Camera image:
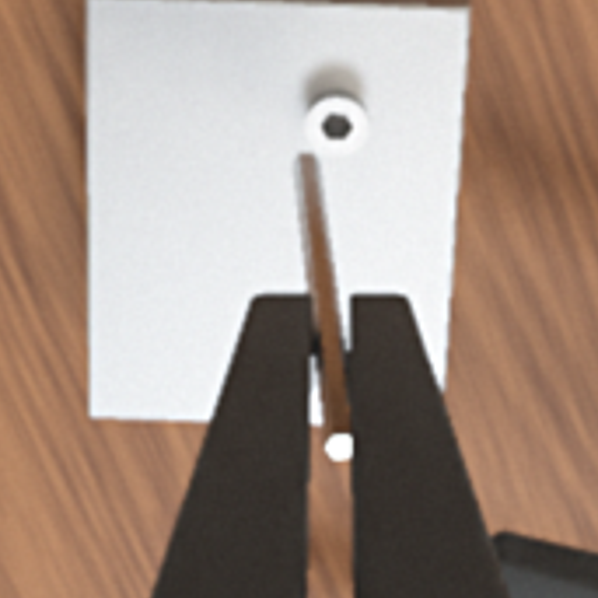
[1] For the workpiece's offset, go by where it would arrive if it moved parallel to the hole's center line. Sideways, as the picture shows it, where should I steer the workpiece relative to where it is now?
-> Further right
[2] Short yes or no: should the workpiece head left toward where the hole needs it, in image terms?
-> No
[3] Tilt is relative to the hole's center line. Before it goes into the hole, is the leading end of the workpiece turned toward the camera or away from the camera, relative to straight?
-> toward
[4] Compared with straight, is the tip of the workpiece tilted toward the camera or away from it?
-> The tip is tilted 10° toward the camera.
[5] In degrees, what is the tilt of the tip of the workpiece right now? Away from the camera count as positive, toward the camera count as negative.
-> -10°
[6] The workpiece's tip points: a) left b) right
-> a
